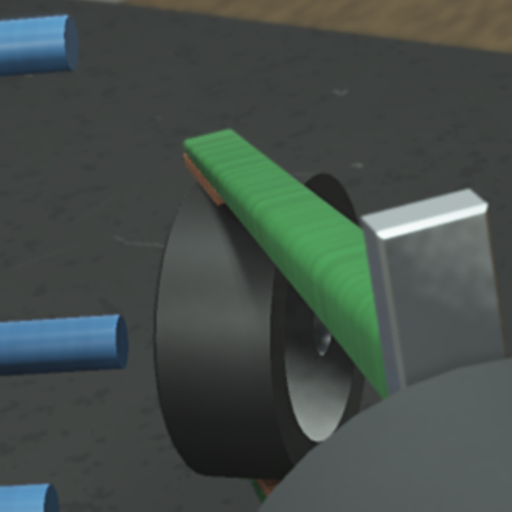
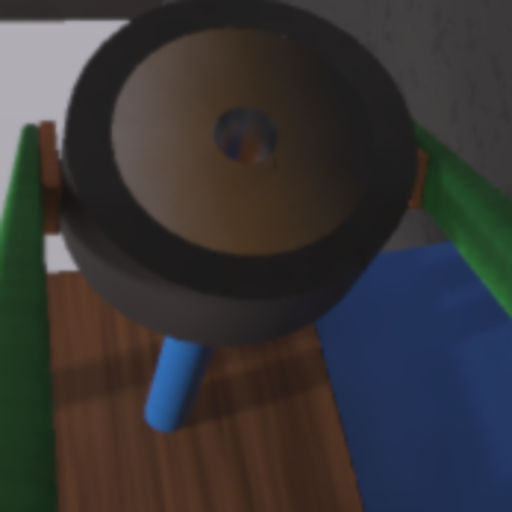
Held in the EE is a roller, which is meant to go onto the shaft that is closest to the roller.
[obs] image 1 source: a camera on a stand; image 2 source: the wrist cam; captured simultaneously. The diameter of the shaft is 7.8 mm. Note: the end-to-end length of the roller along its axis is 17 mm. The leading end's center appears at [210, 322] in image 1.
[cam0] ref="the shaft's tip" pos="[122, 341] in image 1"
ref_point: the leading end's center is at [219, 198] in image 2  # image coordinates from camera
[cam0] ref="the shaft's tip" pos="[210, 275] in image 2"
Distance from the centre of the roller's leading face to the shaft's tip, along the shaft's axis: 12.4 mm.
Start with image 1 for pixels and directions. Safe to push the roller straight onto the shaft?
No. Tilt the roller's tail end 5 deg up in the image and 10 deg away from the camera, pivoting on its leading end. Shift the roller 2.0 mm down in the image and 4.1 mm toward the camera. Then slide it straight on.

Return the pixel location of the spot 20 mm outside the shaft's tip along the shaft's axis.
[256, 333]

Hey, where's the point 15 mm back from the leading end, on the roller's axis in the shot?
[306, 325]

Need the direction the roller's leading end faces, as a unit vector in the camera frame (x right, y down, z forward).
[-0.94, 0.03, 0.34]

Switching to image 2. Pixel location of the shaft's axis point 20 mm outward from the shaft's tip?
[234, 189]

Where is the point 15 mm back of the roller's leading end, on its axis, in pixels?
[242, 144]

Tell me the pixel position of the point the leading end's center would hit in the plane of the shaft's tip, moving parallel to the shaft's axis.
[205, 250]

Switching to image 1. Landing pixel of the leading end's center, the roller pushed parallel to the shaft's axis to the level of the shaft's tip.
[128, 327]

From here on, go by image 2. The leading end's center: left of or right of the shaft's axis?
Left

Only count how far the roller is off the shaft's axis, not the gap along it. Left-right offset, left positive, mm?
1.6 mm

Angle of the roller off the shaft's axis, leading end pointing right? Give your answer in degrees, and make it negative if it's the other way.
-4

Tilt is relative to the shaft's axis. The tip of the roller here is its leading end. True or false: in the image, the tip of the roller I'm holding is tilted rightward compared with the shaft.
False
